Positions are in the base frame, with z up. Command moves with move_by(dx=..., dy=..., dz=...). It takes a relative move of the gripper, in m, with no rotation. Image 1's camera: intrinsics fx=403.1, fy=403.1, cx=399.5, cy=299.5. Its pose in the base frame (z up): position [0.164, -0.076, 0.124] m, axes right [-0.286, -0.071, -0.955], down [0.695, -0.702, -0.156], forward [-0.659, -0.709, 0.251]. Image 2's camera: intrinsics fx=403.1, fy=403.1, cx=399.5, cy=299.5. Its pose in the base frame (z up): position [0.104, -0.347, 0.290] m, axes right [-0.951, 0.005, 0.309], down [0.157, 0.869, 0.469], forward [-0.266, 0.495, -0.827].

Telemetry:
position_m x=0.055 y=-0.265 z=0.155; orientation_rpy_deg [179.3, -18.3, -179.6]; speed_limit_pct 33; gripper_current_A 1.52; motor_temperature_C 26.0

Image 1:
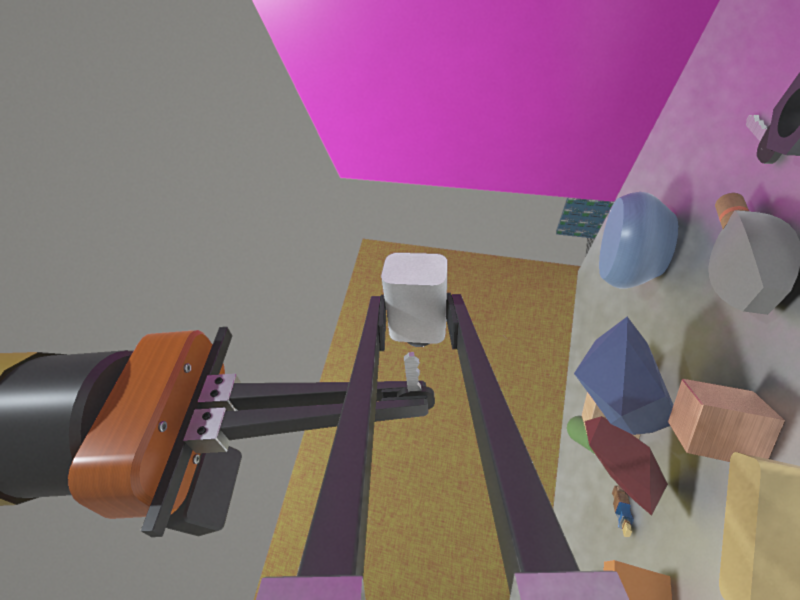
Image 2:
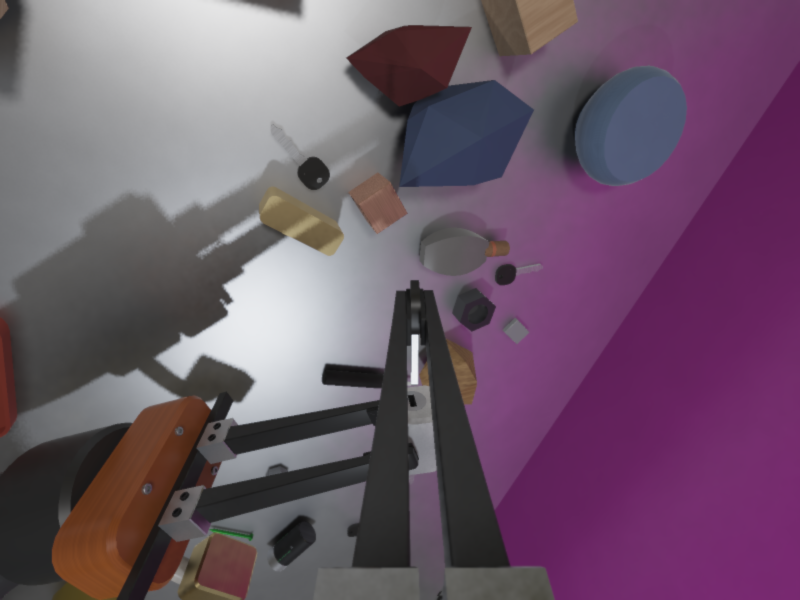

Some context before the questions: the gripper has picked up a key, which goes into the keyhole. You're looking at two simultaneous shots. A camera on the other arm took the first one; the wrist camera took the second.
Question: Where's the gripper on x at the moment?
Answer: 0.055 m
